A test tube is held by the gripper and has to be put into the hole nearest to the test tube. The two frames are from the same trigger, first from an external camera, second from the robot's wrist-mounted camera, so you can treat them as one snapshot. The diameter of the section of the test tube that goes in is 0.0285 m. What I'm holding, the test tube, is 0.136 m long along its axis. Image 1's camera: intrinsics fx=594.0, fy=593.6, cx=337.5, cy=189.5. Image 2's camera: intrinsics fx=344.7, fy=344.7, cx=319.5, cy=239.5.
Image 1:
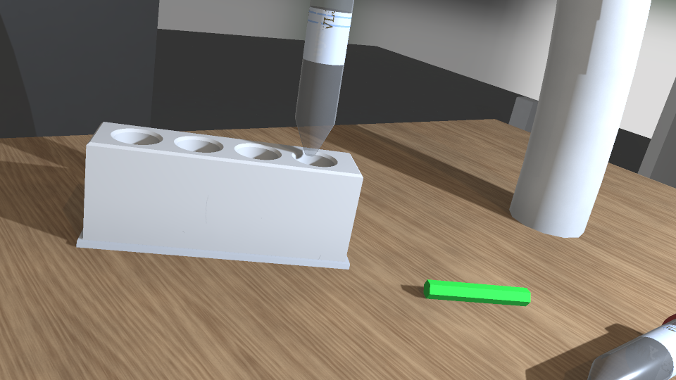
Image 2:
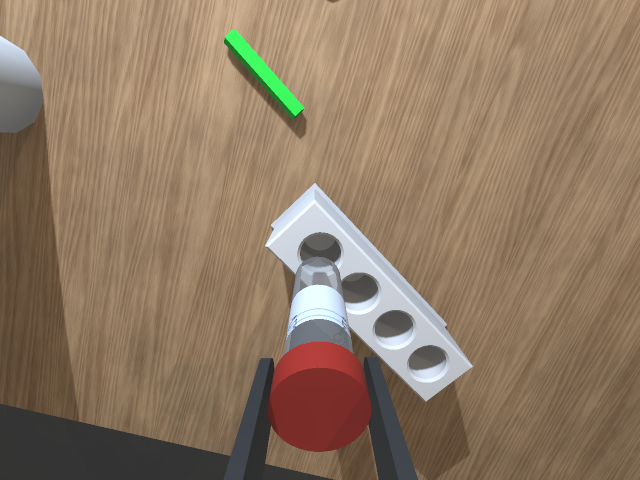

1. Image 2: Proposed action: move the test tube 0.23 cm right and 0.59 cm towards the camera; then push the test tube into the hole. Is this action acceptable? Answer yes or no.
No. Tilt the test tube's tail end 2.3° towards the camera, pivoting on its tip. Then make that move, and slide it straight in.
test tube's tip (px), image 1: [310, 154]
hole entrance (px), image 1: [314, 158]
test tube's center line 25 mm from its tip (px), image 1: [314, 121]
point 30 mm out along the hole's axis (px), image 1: [322, 118]
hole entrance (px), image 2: [320, 255]
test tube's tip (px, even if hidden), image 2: [317, 263]
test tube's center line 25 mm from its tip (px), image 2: [317, 277]
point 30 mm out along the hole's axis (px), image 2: [321, 269]
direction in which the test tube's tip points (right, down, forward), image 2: [-0.01, -0.29, 0.96]
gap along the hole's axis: 0.03 cm
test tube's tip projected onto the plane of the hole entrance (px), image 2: [317, 263]
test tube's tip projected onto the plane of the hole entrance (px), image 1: [309, 155]
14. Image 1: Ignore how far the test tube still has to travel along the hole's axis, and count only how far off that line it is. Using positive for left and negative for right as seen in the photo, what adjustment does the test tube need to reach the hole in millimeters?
-3.9 mm
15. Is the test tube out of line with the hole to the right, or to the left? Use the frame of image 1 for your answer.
left
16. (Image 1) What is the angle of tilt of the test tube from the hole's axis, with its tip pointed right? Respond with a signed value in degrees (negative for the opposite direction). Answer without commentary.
+1.9
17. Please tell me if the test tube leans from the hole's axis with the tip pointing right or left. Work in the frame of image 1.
right
